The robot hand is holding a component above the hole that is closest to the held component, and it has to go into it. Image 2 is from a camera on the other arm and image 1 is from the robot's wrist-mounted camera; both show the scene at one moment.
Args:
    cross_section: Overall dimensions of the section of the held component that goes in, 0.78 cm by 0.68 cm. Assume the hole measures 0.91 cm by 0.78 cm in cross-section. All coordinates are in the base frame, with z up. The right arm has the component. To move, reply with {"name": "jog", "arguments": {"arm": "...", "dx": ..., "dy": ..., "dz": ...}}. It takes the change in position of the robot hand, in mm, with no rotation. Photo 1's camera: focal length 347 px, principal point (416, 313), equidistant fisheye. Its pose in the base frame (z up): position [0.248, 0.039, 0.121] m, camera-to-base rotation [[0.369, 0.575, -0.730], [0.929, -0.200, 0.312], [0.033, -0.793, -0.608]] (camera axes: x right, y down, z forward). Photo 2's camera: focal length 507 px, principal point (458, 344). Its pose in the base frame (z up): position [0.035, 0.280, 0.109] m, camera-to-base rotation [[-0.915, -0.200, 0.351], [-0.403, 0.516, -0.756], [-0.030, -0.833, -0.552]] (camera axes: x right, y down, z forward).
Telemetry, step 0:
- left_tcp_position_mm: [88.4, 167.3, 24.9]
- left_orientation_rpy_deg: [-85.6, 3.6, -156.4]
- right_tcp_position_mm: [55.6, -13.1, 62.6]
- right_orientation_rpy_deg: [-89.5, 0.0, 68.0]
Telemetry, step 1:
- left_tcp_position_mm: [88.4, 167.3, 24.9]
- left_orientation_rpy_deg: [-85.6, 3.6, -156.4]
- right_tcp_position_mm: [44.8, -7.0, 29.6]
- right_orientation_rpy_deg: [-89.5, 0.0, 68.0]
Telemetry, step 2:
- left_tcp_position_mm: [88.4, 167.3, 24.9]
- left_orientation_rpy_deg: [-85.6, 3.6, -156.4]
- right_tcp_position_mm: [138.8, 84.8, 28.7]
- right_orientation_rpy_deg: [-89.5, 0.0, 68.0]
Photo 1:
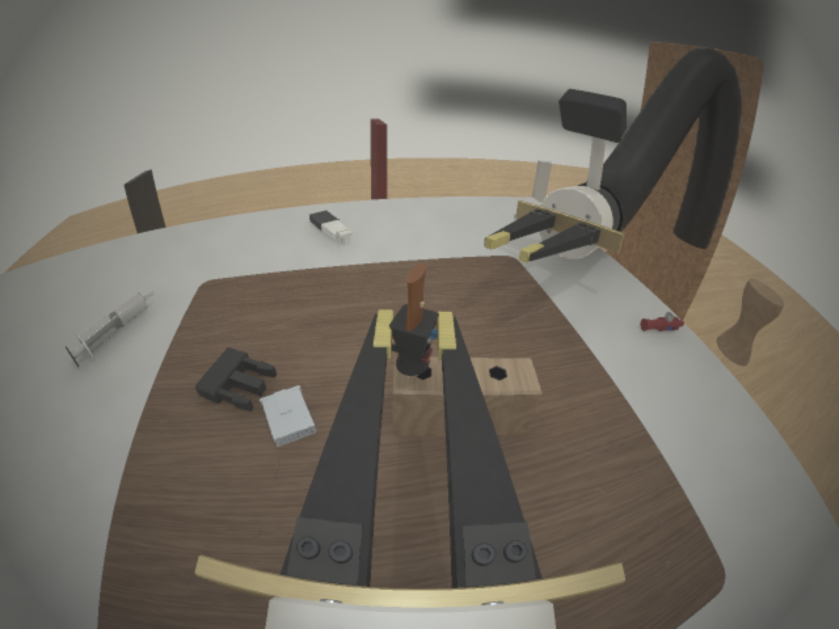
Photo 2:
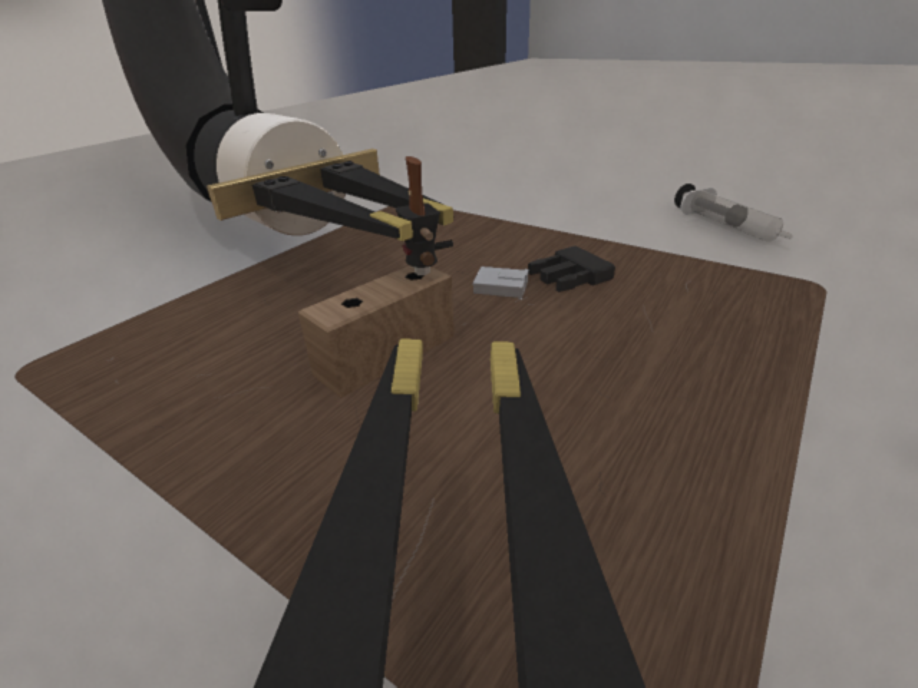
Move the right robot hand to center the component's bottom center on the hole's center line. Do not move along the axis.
{"name": "jog", "arguments": {"arm": "right", "dx": 1.9, "dy": 4.6, "dz": 0.0}}

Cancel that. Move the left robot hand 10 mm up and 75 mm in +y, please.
{"name": "jog", "arguments": {"arm": "left", "dx": 0.0, "dy": 75.0, "dz": 10.0}}

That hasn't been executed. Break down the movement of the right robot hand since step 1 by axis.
[94.0, 91.8, -0.9]
